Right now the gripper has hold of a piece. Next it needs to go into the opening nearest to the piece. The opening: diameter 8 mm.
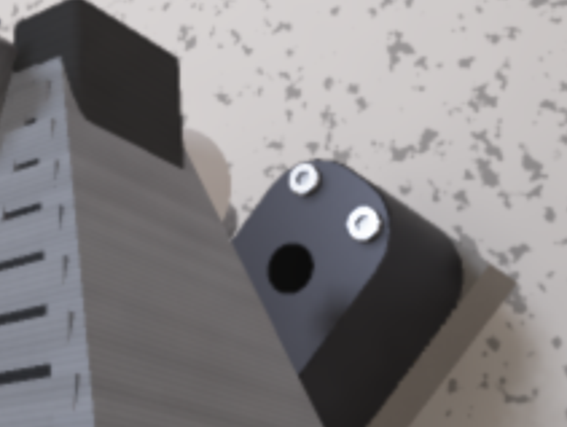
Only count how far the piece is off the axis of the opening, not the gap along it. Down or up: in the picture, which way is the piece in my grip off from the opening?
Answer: up
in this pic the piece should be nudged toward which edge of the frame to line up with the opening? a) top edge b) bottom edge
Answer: b
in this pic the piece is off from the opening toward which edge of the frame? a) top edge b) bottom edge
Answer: a
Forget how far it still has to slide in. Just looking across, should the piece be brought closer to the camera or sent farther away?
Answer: farther away
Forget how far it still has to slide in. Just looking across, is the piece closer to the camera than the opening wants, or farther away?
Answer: closer
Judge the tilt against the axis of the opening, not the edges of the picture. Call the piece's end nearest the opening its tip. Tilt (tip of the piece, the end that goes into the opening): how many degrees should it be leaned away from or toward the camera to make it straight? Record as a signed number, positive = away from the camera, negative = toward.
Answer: -11°
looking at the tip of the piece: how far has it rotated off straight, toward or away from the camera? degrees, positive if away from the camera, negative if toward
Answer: +11°
